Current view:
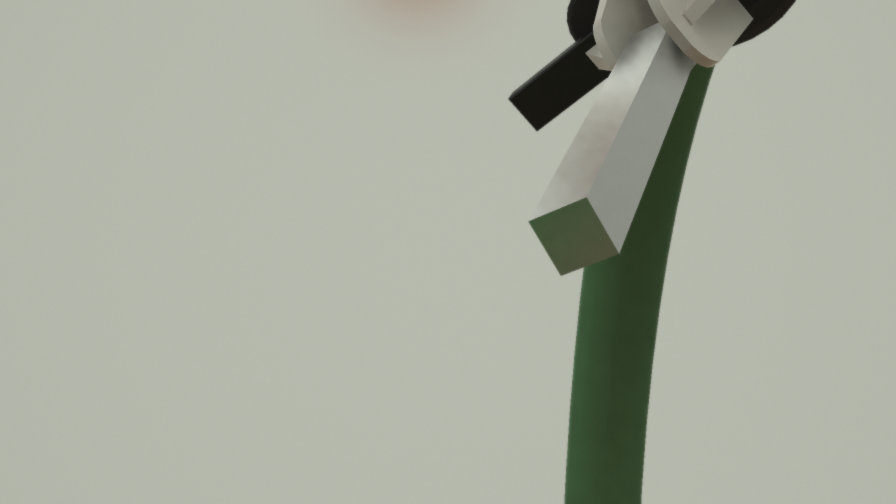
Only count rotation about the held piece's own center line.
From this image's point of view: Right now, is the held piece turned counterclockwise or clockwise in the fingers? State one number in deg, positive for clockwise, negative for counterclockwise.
12
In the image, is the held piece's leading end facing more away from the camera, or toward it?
toward
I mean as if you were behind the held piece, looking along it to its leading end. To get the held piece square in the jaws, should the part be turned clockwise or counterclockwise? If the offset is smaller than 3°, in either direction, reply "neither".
clockwise
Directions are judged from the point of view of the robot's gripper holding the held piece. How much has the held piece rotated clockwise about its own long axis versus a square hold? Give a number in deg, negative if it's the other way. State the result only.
-12
